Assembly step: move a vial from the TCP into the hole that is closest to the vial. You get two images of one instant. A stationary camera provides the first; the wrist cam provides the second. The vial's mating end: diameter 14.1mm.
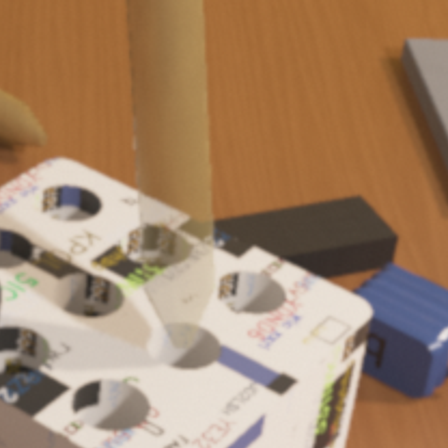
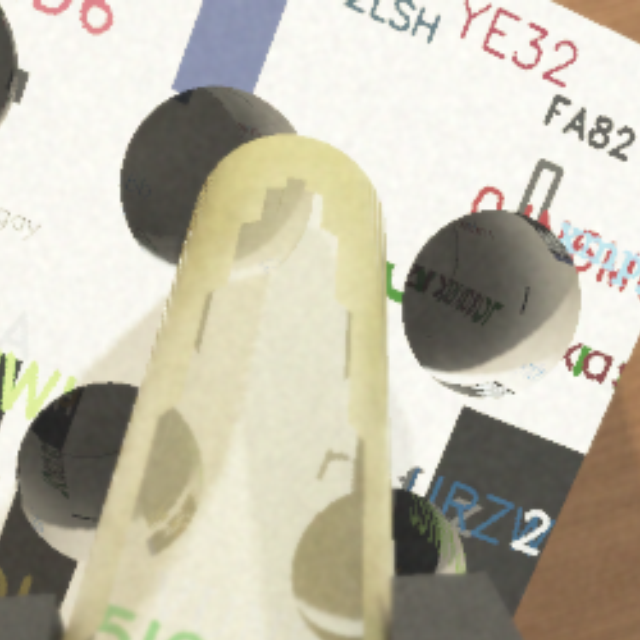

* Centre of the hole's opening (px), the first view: [184, 345]
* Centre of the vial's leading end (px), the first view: [182, 344]
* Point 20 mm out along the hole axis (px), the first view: [194, 266]
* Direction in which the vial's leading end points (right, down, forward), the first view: [0.07, 0.93, 0.35]
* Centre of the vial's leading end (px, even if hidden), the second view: [295, 187]
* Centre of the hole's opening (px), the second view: [217, 189]
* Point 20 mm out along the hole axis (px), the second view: [248, 208]
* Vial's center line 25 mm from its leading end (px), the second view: [282, 285]
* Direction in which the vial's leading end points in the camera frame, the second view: [0.00, -0.52, 0.85]
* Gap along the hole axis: 4.6 mm
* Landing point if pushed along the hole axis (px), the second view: [287, 183]
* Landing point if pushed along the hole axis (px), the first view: [179, 362]
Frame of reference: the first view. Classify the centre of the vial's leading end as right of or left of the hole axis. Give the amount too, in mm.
0.4 mm left
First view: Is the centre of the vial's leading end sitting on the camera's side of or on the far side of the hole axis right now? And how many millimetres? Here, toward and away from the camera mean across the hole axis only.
5.7 mm to the camera's side
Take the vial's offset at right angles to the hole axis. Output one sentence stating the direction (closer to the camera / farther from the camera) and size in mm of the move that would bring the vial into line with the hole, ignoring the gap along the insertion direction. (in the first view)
Move it 5.7 mm farther from the camera.
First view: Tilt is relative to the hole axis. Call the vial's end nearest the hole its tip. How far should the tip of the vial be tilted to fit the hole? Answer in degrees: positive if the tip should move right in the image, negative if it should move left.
-9°
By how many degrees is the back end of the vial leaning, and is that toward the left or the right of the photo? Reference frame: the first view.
9°, toward the left.
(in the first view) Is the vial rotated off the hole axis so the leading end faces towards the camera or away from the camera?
Towards
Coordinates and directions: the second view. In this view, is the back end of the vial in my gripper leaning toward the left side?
Yes
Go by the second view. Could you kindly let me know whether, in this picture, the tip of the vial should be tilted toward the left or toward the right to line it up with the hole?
The tip should be tilted toward the left.
